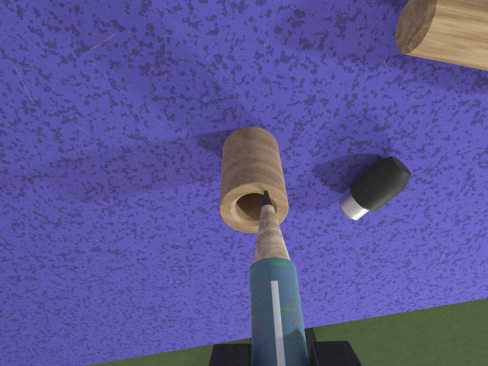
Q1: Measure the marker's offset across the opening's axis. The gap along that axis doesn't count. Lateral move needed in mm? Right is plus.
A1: -5.8 mm
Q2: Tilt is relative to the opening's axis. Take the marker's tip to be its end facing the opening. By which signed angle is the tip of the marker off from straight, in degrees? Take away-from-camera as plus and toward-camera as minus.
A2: -7.9°
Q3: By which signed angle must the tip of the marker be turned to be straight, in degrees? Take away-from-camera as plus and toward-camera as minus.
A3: +7.9°
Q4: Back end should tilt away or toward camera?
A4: toward
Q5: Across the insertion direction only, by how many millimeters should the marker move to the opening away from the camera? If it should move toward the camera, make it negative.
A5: +10.3 mm
